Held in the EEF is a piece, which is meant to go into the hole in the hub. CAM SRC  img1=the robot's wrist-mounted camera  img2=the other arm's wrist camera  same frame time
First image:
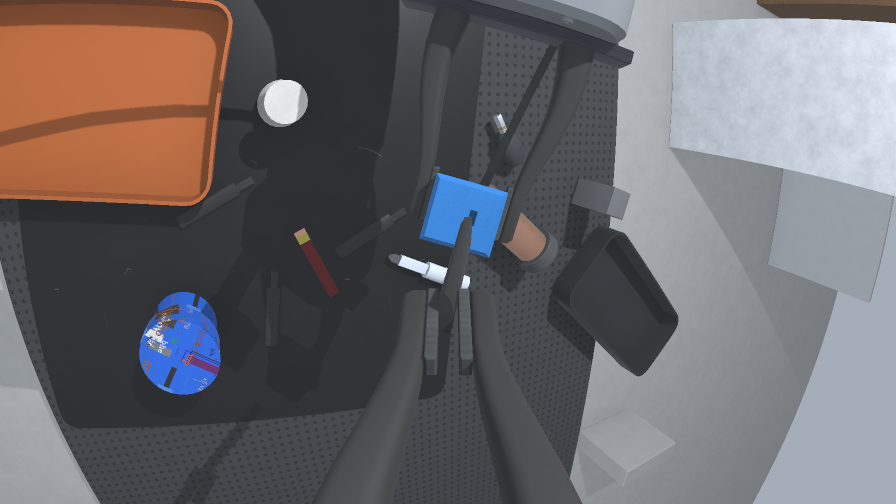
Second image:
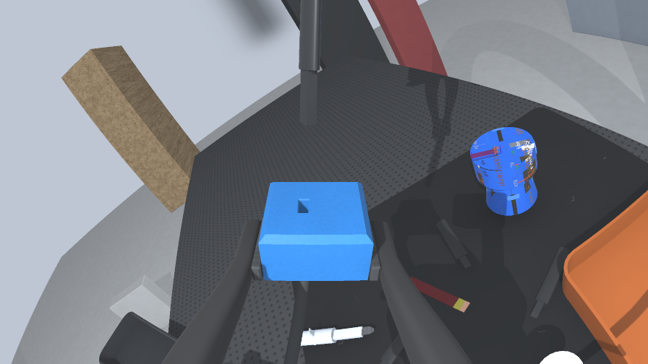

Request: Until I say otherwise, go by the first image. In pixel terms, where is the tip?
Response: (468, 224)

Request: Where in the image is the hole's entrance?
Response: (471, 218)

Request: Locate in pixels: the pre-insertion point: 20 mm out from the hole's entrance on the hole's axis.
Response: (472, 223)

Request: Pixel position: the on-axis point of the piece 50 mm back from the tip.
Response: (451, 290)

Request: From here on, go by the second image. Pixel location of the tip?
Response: (307, 123)

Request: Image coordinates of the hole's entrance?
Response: (303, 205)

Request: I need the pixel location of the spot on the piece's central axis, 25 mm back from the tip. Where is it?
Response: (310, 15)

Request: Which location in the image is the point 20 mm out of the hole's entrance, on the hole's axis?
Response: (302, 139)

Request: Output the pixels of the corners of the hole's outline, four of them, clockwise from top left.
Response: (299, 199), (308, 199), (308, 212), (298, 212)

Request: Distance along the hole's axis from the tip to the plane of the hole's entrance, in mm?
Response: 24.2 mm

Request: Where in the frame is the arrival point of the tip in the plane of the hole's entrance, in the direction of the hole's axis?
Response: (308, 205)

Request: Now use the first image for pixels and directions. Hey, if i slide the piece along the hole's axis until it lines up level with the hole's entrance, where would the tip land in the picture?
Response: (468, 217)

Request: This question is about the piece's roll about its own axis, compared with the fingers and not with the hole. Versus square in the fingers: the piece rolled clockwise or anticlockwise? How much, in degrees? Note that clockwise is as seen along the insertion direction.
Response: anticlockwise, 5°

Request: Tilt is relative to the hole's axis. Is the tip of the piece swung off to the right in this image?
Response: Yes.

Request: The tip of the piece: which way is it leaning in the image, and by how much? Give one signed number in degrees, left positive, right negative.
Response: -4°

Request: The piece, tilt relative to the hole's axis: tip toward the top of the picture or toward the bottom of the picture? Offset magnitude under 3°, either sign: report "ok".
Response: up

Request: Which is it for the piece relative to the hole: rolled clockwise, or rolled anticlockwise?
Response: anticlockwise

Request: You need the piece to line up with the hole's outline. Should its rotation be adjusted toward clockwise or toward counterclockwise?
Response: It should be adjusted toward clockwise.

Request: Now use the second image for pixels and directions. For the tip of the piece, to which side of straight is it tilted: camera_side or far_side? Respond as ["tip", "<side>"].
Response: ["tip", "camera_side"]

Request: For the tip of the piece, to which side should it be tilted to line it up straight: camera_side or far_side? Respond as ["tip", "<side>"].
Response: ["tip", "far_side"]
